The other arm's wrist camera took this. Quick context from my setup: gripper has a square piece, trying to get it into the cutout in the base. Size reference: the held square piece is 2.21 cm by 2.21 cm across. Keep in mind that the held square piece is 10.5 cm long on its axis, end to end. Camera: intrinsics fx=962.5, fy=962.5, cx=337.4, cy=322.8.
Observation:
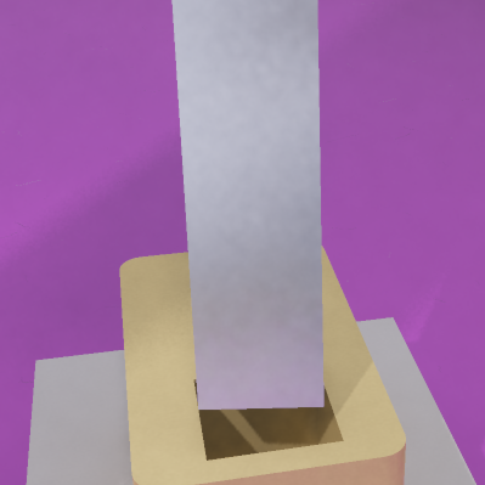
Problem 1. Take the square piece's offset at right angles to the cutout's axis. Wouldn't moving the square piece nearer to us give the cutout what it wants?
Yes
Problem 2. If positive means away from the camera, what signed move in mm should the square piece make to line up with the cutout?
-4.4 mm
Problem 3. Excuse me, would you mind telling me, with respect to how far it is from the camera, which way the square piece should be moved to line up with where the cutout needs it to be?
Nearer the camera
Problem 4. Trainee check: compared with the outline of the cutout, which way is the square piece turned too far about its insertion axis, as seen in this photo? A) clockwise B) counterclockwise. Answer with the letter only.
A
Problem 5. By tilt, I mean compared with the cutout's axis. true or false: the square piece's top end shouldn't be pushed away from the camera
true
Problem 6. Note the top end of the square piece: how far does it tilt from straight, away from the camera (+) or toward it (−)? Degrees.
13°
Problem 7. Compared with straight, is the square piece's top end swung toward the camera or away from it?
The top end is swung away from the camera.
